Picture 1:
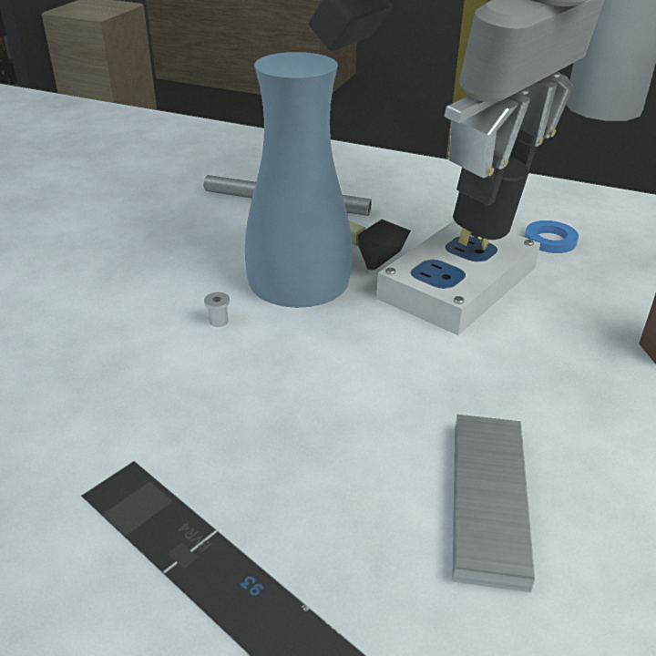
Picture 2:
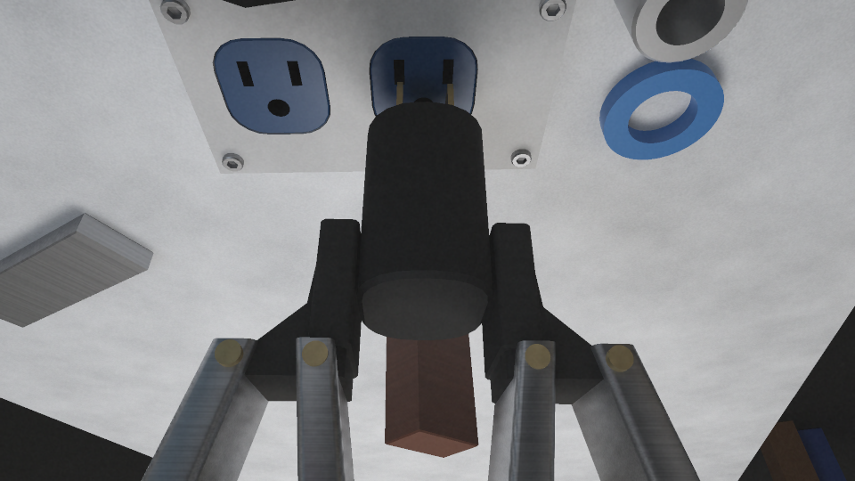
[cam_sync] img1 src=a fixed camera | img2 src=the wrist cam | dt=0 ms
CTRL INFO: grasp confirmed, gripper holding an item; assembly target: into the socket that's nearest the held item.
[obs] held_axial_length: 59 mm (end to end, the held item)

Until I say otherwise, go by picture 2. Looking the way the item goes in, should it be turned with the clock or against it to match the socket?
Against it

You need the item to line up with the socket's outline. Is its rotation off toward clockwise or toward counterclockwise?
It's off toward clockwise.

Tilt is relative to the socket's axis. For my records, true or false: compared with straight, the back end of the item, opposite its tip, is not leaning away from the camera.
False

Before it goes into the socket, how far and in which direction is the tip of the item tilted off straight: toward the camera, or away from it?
8° toward the camera

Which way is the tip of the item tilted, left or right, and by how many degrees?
Right, 2 degrees

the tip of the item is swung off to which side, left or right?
right

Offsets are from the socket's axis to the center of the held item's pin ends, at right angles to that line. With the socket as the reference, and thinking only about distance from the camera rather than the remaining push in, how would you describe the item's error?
Further from the camera than the target

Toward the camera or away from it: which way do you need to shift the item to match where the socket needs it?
Toward

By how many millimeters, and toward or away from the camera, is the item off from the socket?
2 mm away from the camera.
